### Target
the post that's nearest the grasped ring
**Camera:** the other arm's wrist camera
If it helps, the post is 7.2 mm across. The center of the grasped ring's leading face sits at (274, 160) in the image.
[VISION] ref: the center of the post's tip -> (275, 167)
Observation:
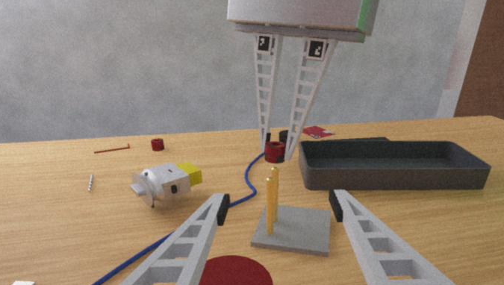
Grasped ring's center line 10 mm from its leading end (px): (275, 150)
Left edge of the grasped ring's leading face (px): (264, 159)
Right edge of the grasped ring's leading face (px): (284, 160)
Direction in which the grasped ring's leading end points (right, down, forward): [-0.07, 0.92, 0.38]
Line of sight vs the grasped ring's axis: 70°
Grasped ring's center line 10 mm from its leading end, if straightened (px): (274, 150)
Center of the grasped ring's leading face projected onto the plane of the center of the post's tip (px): (274, 166)

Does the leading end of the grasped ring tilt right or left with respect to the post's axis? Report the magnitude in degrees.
3° left

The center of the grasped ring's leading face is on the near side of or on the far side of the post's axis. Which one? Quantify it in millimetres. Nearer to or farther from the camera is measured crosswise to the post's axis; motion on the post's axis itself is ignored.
Can't tell exactly from this view: probably between 2 mm to the near side and 8 mm to the far side. I'd look again from closer, or from another side.
